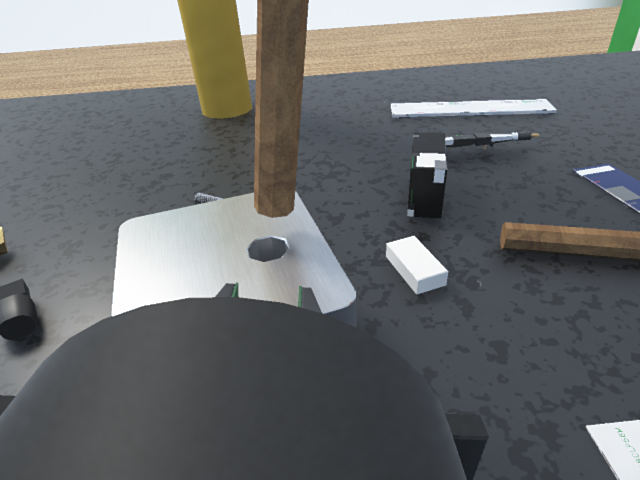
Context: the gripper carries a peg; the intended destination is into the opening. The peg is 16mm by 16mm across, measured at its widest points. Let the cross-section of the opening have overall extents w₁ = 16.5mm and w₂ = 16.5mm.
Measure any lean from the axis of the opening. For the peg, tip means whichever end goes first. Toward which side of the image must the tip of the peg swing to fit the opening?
Right
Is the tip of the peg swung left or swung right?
It's swung left.
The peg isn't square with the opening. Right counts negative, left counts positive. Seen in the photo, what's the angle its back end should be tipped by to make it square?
9.3°
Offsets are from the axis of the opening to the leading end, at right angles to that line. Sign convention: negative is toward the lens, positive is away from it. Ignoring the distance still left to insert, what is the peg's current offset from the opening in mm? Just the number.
11.0
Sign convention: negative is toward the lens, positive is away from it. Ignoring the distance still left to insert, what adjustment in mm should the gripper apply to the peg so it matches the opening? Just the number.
-11.0
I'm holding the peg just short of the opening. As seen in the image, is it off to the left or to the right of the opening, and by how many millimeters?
To the right, 5.2 mm
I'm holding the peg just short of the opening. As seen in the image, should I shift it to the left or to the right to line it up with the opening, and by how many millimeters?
To the left, 5.2 mm
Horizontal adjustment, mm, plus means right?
-5.2 mm
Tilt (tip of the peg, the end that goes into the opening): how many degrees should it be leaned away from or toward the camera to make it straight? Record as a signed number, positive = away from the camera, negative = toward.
2.0°
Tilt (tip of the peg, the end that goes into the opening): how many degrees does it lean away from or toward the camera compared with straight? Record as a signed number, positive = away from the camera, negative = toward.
-2.0°
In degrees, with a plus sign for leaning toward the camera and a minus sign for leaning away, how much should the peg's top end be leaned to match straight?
+2.0°
